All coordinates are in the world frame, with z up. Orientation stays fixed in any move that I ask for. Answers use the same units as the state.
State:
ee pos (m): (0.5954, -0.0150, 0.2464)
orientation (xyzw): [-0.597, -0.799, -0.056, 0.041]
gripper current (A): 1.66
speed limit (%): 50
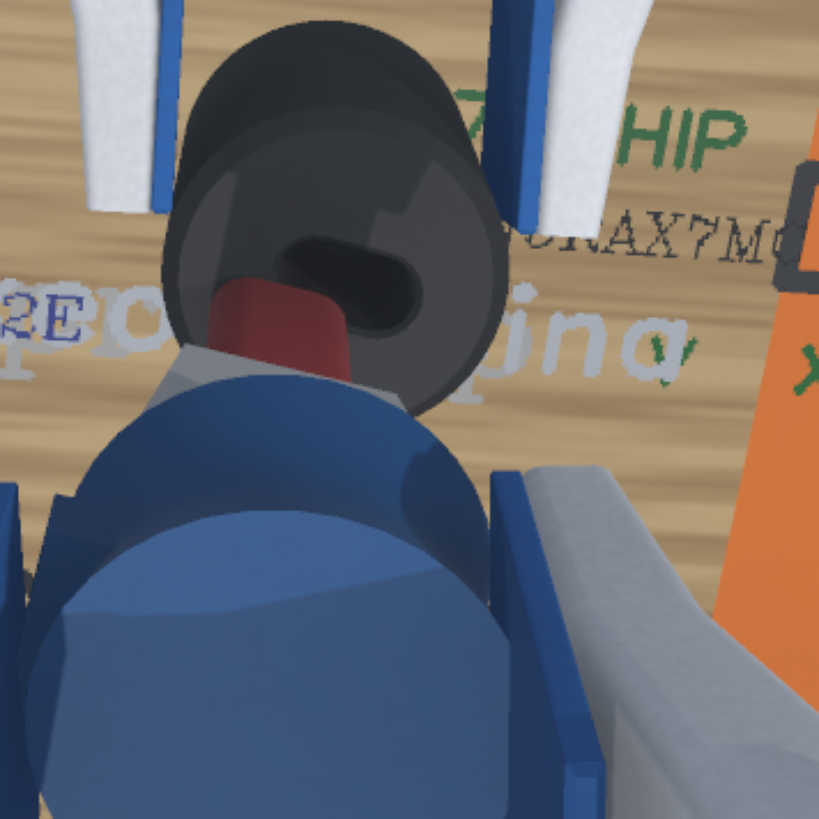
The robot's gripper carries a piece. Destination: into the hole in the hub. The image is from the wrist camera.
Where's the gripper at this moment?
(0.5954, -0.0150, 0.2464)
